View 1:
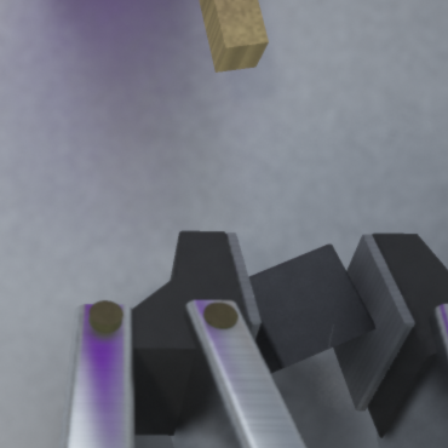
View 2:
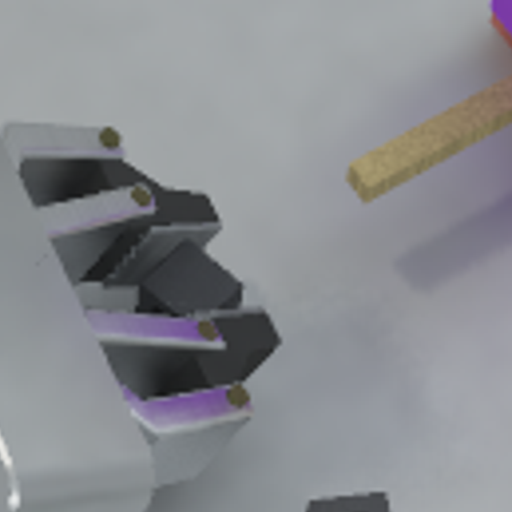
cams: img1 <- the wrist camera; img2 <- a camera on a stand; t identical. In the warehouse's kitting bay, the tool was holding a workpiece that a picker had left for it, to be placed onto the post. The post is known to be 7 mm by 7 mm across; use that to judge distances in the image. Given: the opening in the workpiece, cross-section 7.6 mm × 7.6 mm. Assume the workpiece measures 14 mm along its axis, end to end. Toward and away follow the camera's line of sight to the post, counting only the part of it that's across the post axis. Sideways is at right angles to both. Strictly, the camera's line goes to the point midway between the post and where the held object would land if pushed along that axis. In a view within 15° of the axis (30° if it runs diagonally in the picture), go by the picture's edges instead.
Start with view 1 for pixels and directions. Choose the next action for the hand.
Tilt the workpiece's back end 13° left and 6° closer to the camera, pivoting on its leading end. Move the workpiece 3.4 mm right and 7.7 mm closer to the camera. Then slide it straight on.

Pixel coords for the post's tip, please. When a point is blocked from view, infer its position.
(241, 57)

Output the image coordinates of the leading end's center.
(269, 275)

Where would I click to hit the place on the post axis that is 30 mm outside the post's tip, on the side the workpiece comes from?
(282, 229)

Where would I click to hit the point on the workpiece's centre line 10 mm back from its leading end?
(297, 330)

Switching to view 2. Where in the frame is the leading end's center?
(212, 278)

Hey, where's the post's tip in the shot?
(357, 183)

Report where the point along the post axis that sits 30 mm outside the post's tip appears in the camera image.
(236, 249)

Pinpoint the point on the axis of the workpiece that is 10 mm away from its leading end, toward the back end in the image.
(180, 309)

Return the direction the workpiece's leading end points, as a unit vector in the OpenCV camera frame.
[0.68, -0.60, 0.42]

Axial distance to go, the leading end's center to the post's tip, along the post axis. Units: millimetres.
34.8 mm

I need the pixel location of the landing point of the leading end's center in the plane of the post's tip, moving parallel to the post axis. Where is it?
(351, 202)

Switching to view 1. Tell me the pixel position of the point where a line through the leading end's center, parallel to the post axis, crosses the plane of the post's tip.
(225, 86)

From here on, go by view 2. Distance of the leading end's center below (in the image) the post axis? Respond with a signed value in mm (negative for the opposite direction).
+2.8

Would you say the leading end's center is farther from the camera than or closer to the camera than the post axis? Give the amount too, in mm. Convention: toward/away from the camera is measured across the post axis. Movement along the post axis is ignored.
8.0 mm farther

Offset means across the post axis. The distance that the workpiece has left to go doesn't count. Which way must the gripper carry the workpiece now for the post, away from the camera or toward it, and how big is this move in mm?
Toward the camera, 8.0 mm.

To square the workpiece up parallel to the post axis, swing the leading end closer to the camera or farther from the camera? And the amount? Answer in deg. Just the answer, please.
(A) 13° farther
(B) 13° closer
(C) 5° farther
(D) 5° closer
D

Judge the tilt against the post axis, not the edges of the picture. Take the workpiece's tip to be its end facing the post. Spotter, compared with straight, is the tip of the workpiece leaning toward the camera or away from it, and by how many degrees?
Away from the camera, 5°
